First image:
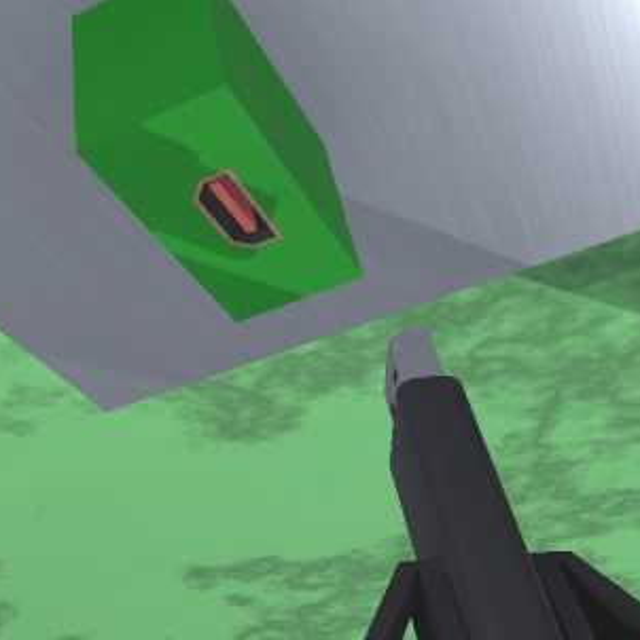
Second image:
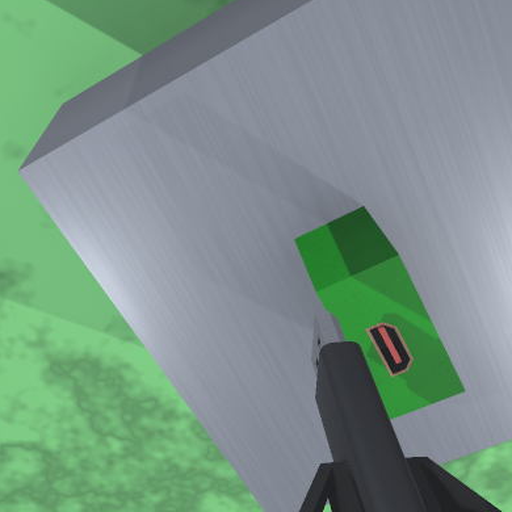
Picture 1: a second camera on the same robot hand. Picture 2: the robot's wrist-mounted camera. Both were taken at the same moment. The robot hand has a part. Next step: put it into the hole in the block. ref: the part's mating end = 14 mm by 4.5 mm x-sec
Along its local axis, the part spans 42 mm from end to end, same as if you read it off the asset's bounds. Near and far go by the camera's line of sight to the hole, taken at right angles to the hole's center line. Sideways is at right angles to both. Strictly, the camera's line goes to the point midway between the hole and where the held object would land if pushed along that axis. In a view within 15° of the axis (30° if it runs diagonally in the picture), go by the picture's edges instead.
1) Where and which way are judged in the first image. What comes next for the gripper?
Swing the part's tail end 11° farther from the camera, pivoting on its leading end. Roll it 25° counterclockwise, as seen from its tail end. Move the part 15.8 mm left and 19.3 mm closer to the camera. Then slide it straight in.
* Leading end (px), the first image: [403, 364]
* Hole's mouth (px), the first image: [234, 213]
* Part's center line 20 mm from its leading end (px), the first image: [451, 507]
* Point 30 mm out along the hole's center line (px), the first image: [275, 437]
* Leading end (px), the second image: [324, 335]
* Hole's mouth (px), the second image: [391, 348]
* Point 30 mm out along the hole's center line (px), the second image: [448, 452]
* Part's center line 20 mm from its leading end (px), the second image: [354, 423]
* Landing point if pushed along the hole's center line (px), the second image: [308, 295]
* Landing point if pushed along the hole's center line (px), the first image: [375, 272]
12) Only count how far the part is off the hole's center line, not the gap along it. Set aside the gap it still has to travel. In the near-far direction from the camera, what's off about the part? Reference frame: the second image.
It's too near the camera.
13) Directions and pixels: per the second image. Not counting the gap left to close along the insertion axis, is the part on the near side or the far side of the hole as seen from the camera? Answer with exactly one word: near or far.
near
